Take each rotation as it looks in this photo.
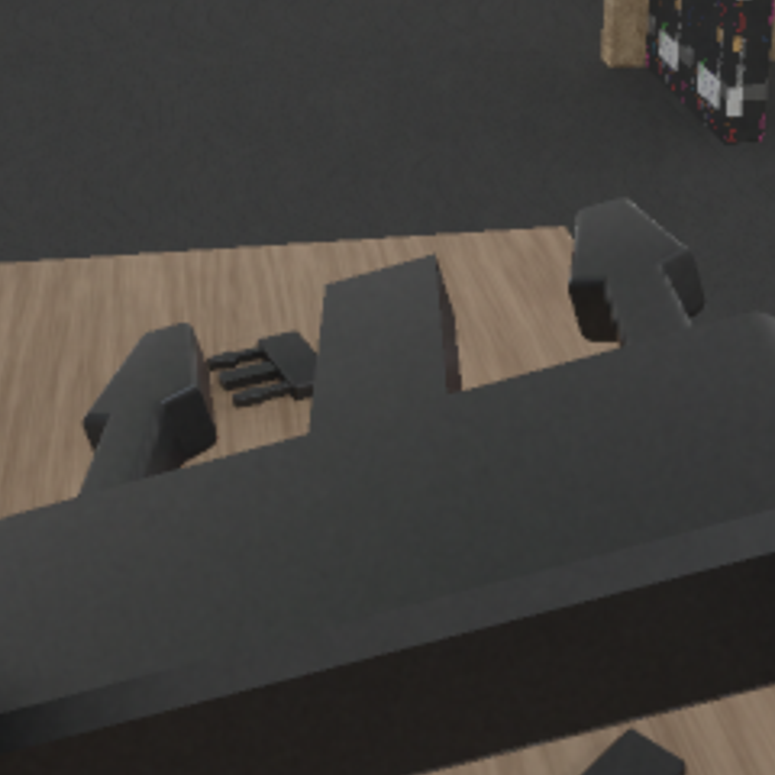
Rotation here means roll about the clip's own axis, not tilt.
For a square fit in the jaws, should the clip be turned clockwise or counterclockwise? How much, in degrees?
Clockwise, 16.9 deg
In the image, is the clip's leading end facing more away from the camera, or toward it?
Away
